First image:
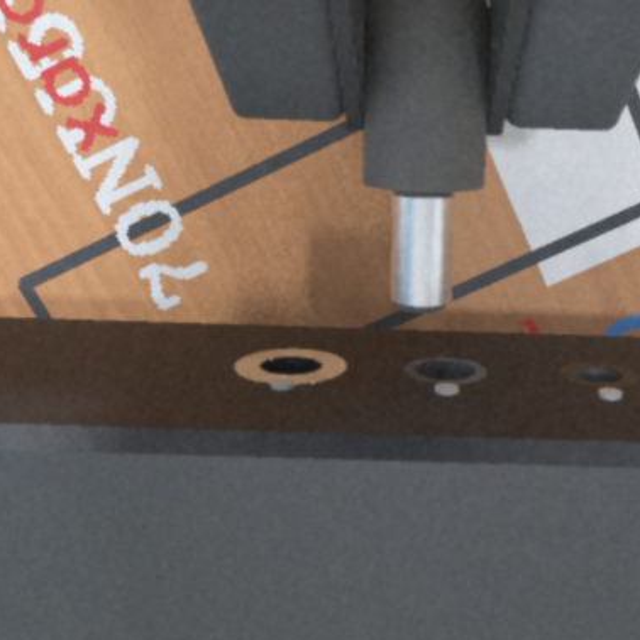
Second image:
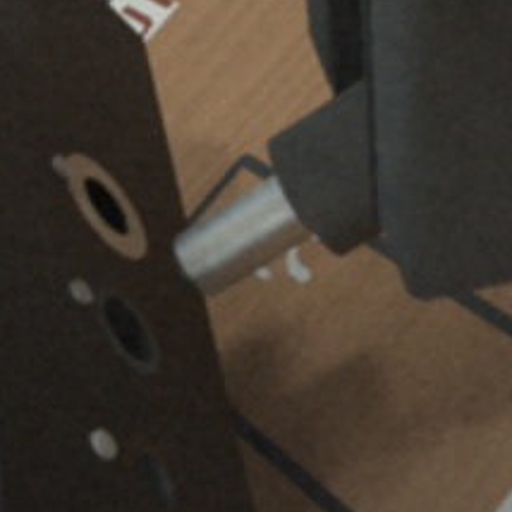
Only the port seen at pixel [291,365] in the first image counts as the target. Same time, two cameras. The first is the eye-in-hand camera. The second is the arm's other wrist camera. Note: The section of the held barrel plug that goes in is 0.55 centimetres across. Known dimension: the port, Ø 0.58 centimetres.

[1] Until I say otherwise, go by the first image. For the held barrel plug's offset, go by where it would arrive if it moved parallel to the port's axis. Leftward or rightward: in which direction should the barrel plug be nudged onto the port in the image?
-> Leftward

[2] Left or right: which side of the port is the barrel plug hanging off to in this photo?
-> right
